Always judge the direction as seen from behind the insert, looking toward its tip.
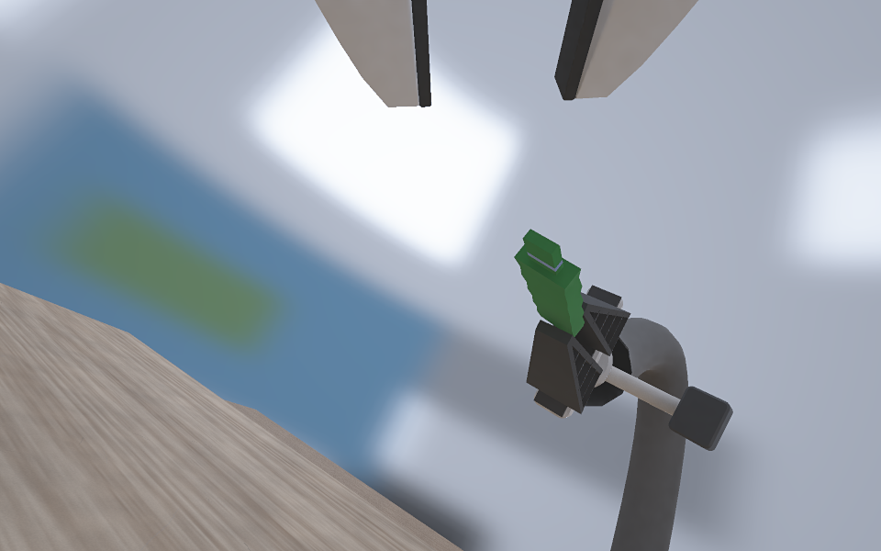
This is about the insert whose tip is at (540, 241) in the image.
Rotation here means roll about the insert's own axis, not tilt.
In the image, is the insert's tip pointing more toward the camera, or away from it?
Toward

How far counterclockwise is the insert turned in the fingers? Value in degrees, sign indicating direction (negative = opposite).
+10

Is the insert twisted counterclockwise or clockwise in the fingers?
Counterclockwise
